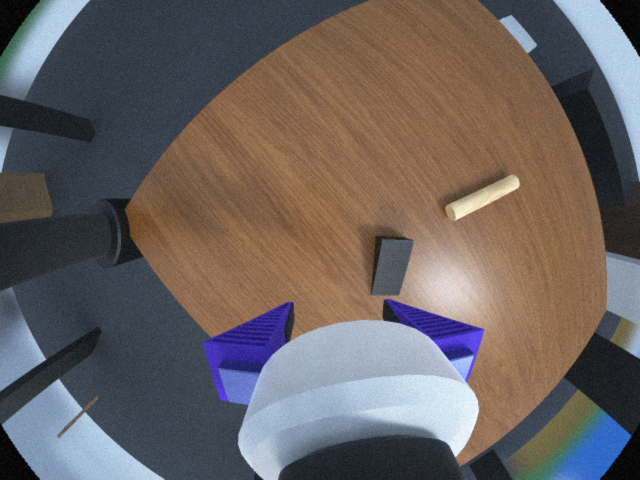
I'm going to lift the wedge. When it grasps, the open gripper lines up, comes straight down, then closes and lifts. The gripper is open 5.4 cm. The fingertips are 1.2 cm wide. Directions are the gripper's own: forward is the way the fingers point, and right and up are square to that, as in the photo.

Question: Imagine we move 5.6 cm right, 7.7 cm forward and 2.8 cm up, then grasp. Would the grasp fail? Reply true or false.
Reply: false

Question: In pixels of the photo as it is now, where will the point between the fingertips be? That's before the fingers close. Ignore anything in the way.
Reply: (392, 243)

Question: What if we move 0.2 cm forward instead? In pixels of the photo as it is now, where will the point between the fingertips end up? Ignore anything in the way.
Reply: (338, 309)

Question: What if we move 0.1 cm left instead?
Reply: (336, 310)

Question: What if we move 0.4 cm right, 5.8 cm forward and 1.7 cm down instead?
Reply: (338, 299)

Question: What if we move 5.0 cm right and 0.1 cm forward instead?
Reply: (416, 305)

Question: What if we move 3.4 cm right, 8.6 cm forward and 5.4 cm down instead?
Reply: (365, 320)

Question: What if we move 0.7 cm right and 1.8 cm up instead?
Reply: (350, 281)

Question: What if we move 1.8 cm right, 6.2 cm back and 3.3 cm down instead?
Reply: (386, 426)
